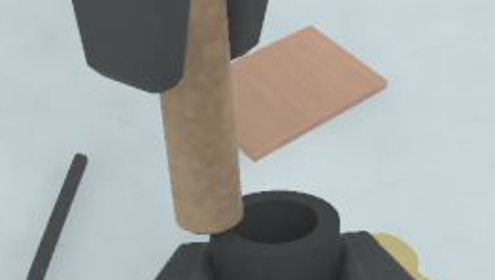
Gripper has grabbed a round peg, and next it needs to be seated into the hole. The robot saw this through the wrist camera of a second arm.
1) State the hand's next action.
Move the round peg 10.4 mm right. Then slide it straight in.
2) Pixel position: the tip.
x=209, y=218
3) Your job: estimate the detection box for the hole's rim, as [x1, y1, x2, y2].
[230, 199, 318, 243]
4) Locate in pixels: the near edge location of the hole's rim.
x=277, y=243
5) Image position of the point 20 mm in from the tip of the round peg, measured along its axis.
x=197, y=103
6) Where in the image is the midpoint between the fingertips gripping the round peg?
x=175, y=62
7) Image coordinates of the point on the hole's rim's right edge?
x=318, y=217
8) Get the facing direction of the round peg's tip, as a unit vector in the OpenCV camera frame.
[0.05, 0.92, 0.39]
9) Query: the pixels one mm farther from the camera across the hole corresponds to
3.1
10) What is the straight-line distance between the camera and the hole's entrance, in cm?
12.7 cm
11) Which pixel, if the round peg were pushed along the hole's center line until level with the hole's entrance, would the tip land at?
x=210, y=225
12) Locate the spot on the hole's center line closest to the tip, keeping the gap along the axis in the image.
x=273, y=213
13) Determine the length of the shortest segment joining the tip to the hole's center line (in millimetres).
10.4
